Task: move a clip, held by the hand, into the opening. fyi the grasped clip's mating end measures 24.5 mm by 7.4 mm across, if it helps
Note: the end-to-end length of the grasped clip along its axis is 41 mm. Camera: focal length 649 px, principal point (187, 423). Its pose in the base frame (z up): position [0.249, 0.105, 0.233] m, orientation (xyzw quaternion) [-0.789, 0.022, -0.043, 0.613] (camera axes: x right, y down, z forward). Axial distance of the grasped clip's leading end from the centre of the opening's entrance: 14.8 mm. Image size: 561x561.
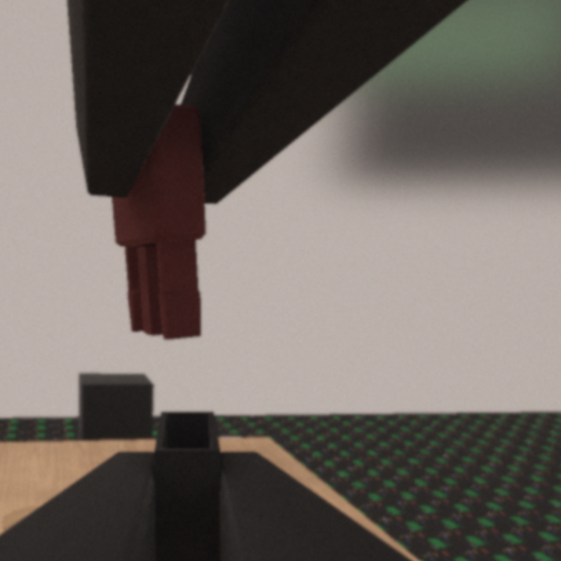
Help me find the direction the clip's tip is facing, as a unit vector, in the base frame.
[0.10, -0.01, -0.99]
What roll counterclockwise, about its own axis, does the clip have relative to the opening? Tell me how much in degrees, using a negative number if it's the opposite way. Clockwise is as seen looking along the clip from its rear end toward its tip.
23
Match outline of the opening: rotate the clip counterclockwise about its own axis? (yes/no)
No
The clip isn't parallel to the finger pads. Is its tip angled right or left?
Right
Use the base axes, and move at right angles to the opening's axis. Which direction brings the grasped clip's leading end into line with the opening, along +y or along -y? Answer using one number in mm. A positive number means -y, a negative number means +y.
22
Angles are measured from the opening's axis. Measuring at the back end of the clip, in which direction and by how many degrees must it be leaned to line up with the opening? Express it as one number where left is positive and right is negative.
-3°
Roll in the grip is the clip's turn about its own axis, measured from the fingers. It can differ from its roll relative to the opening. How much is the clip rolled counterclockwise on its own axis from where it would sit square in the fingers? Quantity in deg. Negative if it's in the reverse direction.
0
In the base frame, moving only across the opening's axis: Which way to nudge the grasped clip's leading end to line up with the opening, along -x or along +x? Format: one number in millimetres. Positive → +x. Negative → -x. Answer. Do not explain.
3
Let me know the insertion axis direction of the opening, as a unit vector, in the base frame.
[0.04, 0.00, -1.00]
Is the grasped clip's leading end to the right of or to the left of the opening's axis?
Left
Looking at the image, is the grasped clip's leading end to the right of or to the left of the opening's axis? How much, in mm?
Left, 4 mm
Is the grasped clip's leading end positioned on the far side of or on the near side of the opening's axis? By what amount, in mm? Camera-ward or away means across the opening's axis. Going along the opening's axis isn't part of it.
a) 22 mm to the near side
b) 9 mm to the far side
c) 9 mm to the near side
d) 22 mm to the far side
d
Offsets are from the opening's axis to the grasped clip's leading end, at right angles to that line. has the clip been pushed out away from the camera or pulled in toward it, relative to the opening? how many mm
pushed out away from the camera, 22 mm
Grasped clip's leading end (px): (164, 333)
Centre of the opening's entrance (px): (187, 428)
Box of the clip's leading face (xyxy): [130, 328, 202, 340]
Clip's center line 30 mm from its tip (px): (153, 181)
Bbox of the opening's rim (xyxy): [162, 412, 212, 448]
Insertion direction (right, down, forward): [0.00, 0.97, 0.25]
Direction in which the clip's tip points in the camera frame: [0.06, 0.97, 0.25]
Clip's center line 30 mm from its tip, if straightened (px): (162, 180)
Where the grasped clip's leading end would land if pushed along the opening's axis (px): (164, 403)
